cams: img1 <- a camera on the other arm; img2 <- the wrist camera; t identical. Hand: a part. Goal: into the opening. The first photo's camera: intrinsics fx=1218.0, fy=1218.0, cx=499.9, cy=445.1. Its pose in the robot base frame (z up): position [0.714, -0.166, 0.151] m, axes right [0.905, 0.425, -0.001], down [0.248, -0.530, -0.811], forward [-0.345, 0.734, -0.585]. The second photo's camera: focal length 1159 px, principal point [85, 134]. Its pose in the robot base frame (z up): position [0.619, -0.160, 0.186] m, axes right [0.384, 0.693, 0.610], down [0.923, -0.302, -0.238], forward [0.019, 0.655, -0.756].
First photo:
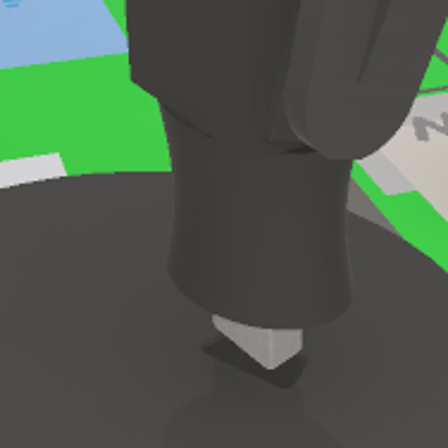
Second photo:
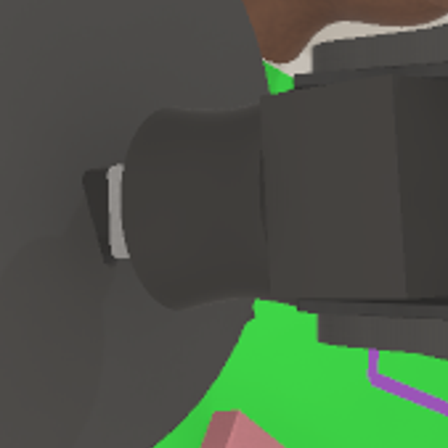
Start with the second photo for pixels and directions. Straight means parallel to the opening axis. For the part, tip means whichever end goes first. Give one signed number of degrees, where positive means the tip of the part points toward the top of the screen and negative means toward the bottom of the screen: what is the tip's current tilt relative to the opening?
-3
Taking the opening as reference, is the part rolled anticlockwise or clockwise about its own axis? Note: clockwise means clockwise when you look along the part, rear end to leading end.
Clockwise
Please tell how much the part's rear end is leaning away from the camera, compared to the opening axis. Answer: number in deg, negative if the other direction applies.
-2
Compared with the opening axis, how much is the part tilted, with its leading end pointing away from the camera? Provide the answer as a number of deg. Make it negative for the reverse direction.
+2
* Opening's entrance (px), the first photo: [258, 355]
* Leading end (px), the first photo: [260, 340]
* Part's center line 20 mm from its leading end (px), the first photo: [259, 192]
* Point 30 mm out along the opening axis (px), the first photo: [272, 132]
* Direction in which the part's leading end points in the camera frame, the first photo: [-0.12, 0.76, 0.63]
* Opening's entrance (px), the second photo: [112, 212]
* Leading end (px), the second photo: [125, 212]
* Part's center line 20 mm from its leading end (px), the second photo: [243, 202]
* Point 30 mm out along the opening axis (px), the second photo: [300, 211]
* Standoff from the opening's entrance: 2.3 mm
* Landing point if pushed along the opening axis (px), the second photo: [113, 212]
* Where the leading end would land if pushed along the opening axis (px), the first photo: [259, 355]
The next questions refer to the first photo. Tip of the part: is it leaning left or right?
Right.
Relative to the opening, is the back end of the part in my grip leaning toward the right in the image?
No
